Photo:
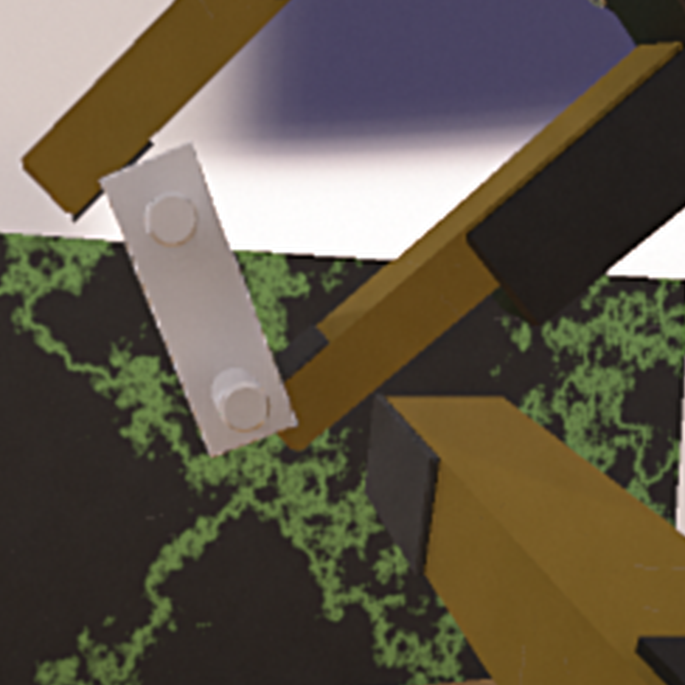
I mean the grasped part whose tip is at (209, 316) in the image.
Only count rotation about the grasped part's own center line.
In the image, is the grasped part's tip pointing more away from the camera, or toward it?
Toward

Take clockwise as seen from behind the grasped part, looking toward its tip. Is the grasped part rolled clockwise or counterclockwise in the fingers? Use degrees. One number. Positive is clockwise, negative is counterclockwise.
-21

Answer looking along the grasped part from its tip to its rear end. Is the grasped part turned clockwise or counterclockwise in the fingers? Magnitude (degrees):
Clockwise, 21°

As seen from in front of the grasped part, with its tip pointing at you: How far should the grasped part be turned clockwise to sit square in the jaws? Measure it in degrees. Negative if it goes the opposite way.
-21

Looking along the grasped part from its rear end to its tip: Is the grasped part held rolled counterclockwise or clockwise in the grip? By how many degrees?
Counterclockwise, 21°
